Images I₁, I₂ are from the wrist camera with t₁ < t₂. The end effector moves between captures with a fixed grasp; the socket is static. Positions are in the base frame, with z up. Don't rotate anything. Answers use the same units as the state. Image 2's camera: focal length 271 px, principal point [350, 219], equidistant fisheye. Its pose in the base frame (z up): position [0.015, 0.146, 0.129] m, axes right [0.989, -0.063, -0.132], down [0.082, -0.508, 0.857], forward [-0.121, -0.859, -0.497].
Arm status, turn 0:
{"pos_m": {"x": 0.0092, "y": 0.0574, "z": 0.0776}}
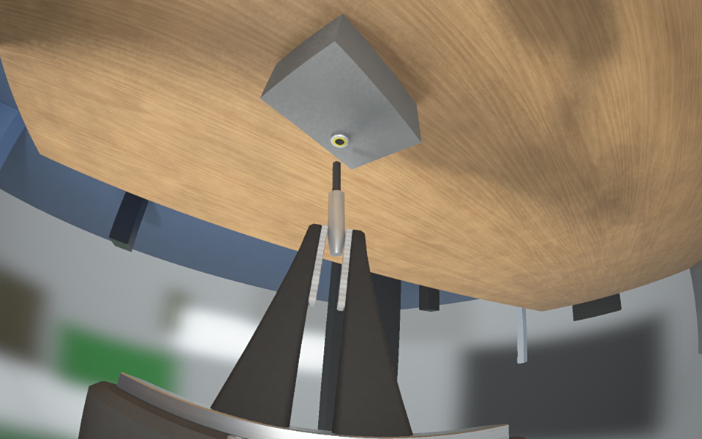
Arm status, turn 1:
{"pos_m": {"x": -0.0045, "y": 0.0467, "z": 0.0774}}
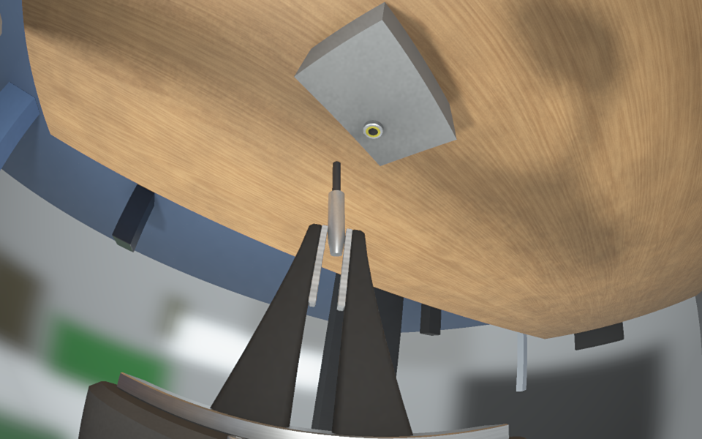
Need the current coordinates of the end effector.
{"x": -0.0045, "y": 0.0467, "z": 0.0774}
